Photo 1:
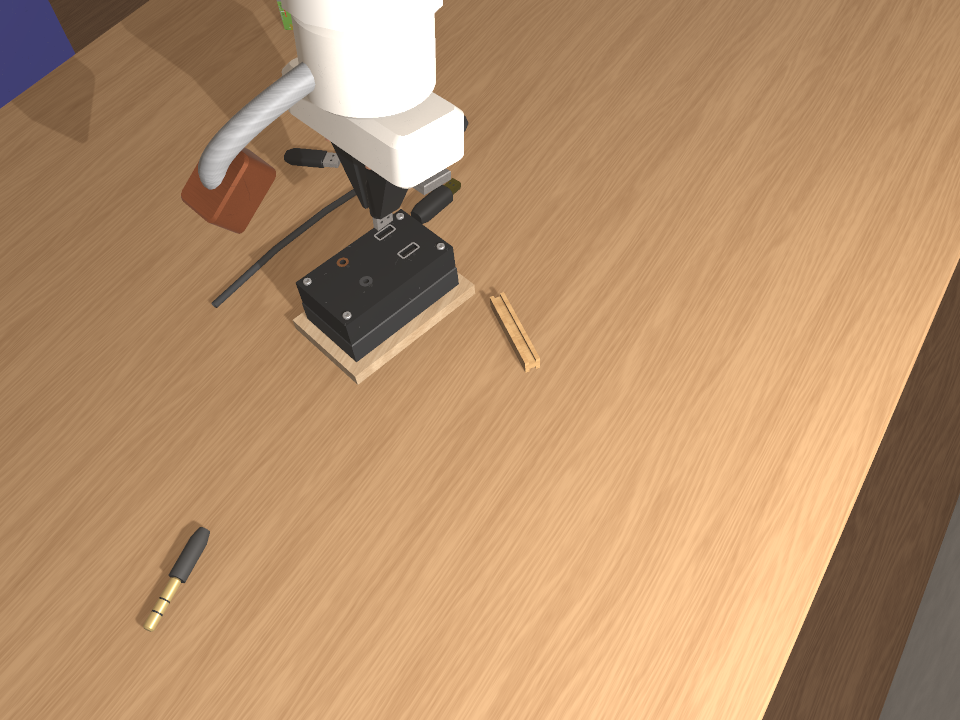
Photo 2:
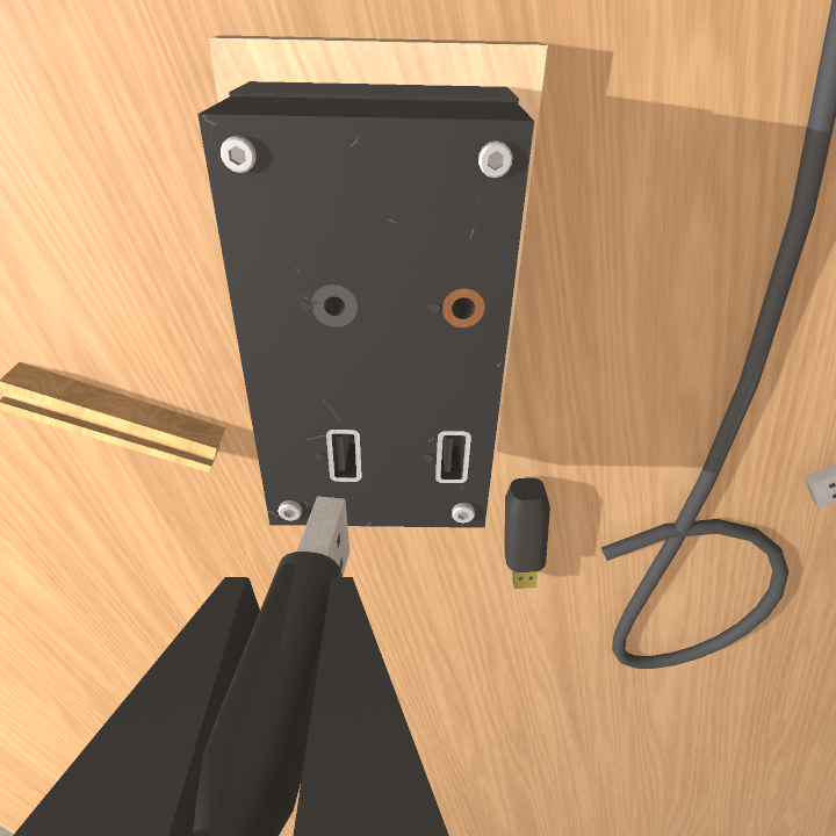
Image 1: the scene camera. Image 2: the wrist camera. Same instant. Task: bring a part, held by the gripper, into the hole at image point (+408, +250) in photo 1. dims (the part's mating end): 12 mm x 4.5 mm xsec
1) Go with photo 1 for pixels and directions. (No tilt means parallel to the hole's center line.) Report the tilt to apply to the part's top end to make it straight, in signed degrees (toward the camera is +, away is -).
-6°
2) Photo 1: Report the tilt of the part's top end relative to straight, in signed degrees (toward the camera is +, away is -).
+6°
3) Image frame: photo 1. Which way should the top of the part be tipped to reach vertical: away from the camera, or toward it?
away
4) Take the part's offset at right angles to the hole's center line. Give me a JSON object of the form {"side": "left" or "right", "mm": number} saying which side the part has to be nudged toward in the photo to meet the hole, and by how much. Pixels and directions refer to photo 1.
{"side": "right", "mm": 12}
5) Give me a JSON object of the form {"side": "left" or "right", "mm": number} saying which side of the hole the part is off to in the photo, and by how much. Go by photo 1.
{"side": "left", "mm": 12}
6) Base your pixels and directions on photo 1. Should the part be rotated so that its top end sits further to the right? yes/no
no
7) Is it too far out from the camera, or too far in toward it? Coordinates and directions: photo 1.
Too far in toward the camera, 5 mm.
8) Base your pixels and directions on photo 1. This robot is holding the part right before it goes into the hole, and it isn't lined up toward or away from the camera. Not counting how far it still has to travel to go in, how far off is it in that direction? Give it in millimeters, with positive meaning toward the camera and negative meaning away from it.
+5 mm
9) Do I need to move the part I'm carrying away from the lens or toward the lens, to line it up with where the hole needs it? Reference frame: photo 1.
I need to move it away from the lens.
